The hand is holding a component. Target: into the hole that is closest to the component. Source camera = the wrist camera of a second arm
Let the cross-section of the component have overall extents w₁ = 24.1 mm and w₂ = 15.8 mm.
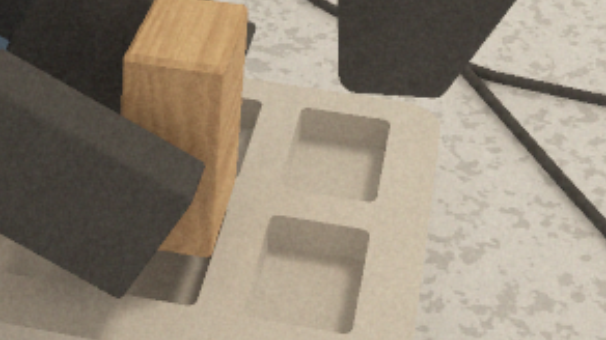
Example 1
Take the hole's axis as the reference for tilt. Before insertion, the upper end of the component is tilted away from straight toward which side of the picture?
Right
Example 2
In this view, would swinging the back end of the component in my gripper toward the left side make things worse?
No
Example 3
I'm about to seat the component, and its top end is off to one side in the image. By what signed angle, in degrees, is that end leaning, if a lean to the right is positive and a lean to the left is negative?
1.6°
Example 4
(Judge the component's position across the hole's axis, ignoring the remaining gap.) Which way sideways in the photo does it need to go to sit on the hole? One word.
left
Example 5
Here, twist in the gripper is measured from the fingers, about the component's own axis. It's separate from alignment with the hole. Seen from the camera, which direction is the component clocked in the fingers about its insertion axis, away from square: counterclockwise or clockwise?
counterclockwise
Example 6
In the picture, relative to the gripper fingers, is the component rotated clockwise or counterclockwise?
It's rotated counterclockwise.
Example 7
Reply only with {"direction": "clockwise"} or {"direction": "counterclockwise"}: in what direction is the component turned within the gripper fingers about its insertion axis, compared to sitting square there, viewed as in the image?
{"direction": "counterclockwise"}
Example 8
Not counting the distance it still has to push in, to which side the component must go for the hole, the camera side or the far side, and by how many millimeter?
To the camera side, 3.7 mm.
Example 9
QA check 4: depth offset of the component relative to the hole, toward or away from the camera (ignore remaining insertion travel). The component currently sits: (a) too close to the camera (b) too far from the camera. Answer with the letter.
b
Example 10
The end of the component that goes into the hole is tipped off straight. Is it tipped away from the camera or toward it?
toward
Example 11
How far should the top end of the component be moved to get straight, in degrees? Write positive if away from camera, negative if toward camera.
-5.1°
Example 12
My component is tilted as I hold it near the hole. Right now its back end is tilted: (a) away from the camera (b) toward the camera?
a
